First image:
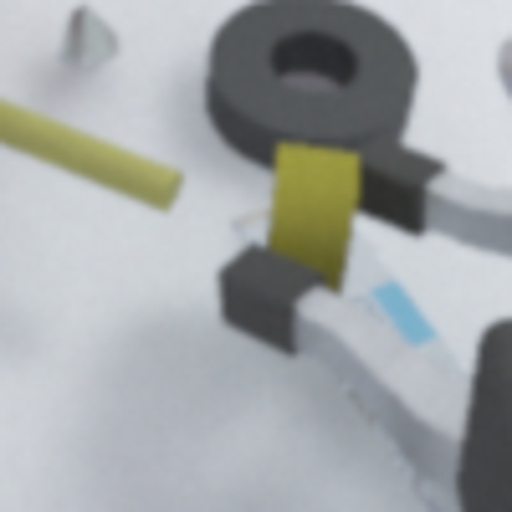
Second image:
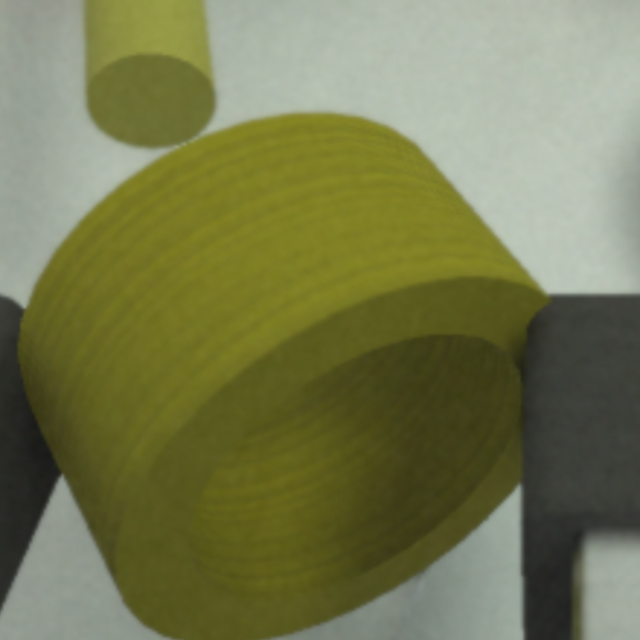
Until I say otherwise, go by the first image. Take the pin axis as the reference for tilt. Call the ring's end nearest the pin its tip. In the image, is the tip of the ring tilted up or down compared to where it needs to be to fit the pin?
down
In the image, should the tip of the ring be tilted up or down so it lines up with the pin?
up
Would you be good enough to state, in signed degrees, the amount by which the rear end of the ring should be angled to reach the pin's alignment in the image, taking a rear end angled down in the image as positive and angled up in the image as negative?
+15°
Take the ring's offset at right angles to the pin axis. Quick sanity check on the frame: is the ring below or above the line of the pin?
Above
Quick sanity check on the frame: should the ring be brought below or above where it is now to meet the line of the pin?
Below
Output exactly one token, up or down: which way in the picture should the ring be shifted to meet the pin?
down
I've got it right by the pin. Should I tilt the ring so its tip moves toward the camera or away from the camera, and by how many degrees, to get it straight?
Tip away from the camera, 13°
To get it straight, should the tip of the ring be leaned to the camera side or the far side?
Lean it 13° to the far side.
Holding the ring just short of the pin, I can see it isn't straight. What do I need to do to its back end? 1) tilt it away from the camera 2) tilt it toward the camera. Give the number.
2
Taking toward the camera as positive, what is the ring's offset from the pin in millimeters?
-4.4 mm
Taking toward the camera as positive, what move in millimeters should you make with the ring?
4.4 mm
